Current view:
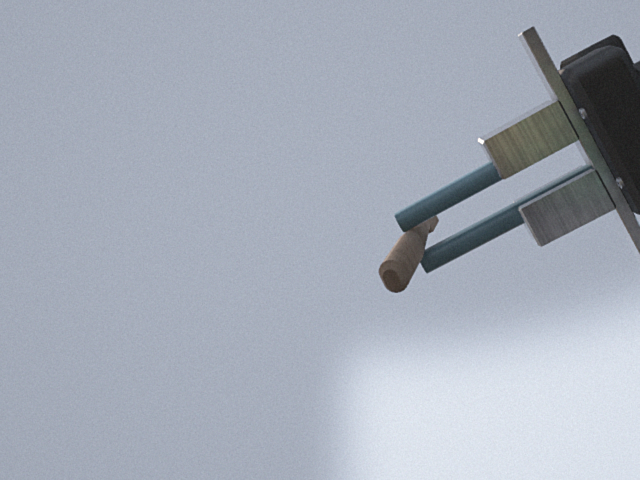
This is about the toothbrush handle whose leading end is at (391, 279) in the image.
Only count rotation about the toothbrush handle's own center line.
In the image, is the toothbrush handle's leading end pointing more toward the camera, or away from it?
toward
